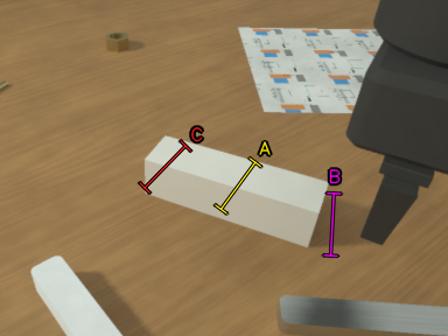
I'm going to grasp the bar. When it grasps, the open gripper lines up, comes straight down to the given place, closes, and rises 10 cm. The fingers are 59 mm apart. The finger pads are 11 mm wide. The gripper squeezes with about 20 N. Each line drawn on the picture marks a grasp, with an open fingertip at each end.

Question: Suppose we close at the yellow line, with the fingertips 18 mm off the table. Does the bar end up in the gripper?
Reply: Yes.
